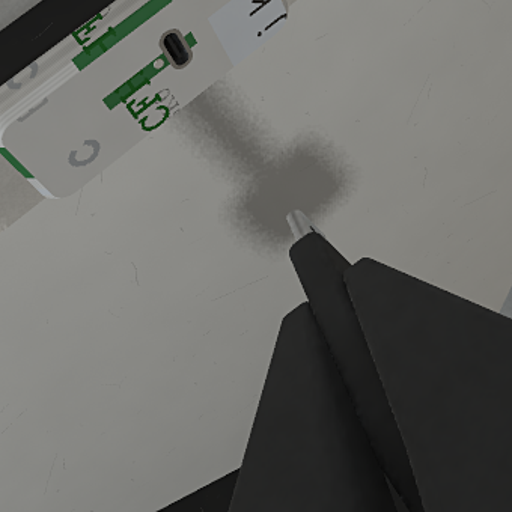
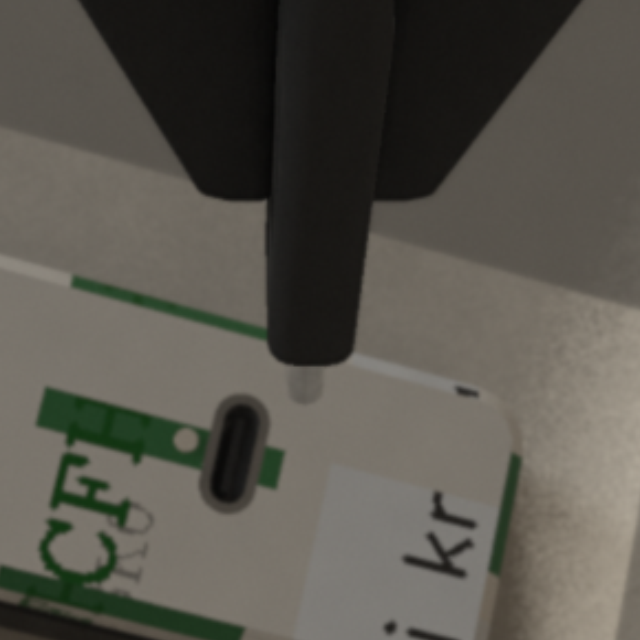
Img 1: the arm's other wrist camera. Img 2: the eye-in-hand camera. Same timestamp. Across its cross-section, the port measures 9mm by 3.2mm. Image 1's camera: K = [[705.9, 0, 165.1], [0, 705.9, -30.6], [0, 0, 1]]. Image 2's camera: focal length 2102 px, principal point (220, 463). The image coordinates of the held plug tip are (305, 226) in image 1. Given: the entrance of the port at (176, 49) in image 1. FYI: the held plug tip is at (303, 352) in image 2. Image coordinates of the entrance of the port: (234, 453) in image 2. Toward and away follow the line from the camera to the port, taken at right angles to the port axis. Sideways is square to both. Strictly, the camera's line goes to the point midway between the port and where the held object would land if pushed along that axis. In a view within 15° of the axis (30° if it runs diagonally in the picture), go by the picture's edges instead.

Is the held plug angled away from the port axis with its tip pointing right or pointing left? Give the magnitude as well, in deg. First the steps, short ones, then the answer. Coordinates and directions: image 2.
Tip at (303, 352)
30 mm back along its center line: (330, 46)
If it were straight, that would be at (436, 215)
The difference has a component of 92.7 px left
At about 18.4 px/mm, that's 92.7 / 18.4 = 5.0 mm
Its back end leans asin(5.0 / 30) = 10° that way, so its tip points right
Final answer: 10 degrees right

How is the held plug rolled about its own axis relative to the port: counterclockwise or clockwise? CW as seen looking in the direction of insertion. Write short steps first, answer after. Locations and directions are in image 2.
Across its tip, its midline runs from (284, 352) to (322, 352)
Matched to the port, that would run from (284, 349) to (321, 356)
So it's rolled about 11° counterclockwise
Final answer: Counterclockwise

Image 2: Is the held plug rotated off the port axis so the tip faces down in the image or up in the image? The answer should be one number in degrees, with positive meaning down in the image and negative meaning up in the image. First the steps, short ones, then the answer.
Tip at (303, 352)
30 mm back along its center line: (330, 46)
If it were straight, that would be at (436, 215)
The difference has a component of 176.1 px up in the image
At about 18.07 px/mm, that's 176.1 / 18.07 = 9.7 mm
Its back end leans asin(9.7 / 30) = 19° that way, so its tip points down in the image
Final answer: 19

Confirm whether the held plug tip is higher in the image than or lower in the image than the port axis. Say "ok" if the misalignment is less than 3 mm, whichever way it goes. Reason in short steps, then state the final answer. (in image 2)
Tip at (303, 352), port at (234, 453)
Gap along the axis ≈ 43.7 mm
Pushed straight in, it lands at (185, 474)
Its miss has a component of 22.5 px down in the image
Scale that way ≈ 11.41 px/mm
Offset = 22.5 / 11.41 = 2.0 mm
Final answer: ok
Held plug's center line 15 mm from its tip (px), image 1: (343, 305)
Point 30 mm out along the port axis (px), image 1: (265, 143)
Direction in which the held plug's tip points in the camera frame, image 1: [-0.15, -0.34, 0.93]
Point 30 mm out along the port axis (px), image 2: (317, 374)
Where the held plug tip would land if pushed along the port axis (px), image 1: (166, 69)

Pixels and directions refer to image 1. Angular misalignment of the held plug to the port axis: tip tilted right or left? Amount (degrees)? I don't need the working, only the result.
11 degrees right
